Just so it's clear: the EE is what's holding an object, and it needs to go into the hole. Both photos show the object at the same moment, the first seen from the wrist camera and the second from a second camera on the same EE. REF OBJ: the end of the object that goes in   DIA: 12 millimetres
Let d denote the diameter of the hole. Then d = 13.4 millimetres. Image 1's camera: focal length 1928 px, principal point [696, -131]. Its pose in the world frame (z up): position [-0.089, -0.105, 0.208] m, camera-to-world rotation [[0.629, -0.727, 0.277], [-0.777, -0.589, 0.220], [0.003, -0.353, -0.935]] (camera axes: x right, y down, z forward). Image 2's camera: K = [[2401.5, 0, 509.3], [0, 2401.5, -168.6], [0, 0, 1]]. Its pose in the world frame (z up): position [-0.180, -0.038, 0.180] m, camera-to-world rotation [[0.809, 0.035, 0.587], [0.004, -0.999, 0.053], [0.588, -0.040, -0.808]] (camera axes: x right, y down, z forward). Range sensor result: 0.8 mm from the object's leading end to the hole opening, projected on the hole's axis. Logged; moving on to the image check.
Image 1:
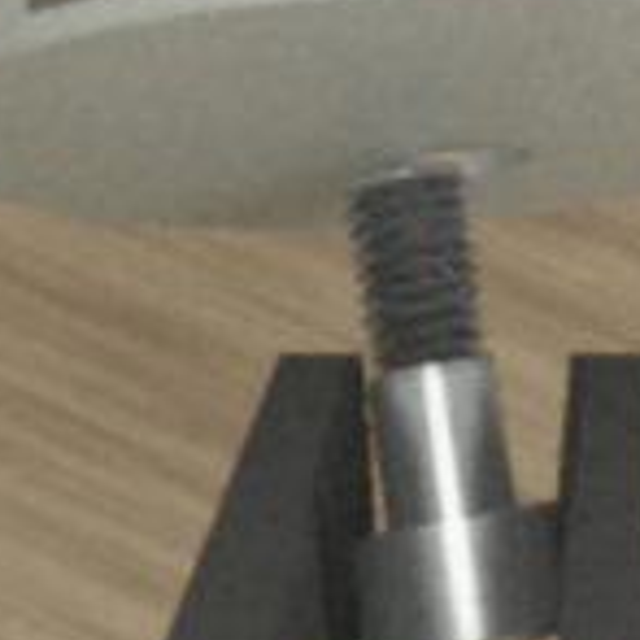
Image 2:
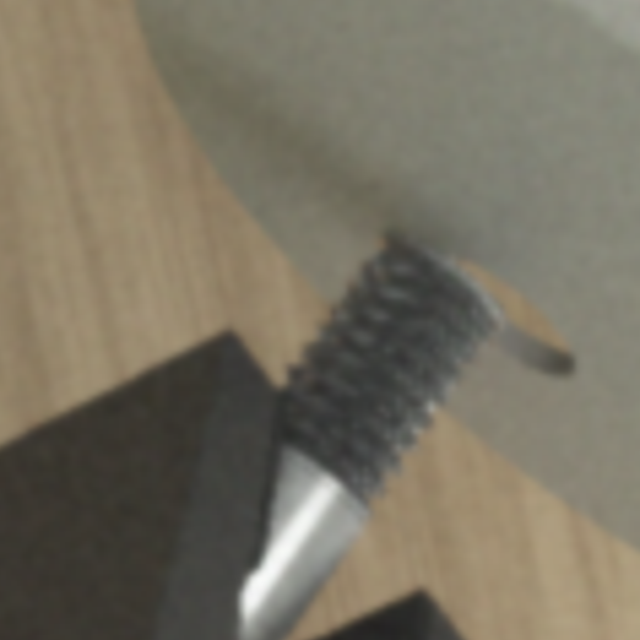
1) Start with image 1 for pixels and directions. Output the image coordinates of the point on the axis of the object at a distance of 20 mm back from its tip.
[435, 396]
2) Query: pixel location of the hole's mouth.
[460, 160]
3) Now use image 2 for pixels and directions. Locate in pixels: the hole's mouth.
[502, 317]
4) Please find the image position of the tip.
[447, 276]
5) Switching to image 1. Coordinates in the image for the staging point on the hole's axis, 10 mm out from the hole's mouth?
[465, 269]
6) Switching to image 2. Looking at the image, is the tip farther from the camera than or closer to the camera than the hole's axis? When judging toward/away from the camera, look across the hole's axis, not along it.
Closer
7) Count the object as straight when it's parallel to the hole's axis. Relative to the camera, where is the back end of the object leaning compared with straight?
Away from the camera
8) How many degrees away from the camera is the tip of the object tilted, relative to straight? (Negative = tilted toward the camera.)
-7°
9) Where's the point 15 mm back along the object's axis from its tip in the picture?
[328, 441]
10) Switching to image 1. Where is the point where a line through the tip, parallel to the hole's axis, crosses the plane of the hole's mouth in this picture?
[403, 168]
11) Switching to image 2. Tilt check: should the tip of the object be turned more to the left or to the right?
right
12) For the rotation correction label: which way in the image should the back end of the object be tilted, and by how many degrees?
Left, 2°
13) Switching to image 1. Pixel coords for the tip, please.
[403, 176]
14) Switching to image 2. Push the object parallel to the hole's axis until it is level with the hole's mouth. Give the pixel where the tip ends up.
[454, 267]
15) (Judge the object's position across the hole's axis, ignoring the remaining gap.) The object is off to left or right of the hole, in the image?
Left
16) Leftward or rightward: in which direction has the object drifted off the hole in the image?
Leftward
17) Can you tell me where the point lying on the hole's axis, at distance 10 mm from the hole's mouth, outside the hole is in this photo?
[423, 420]
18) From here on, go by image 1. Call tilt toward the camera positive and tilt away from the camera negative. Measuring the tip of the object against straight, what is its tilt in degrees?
+4°
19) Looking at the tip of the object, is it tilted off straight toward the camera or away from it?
Toward
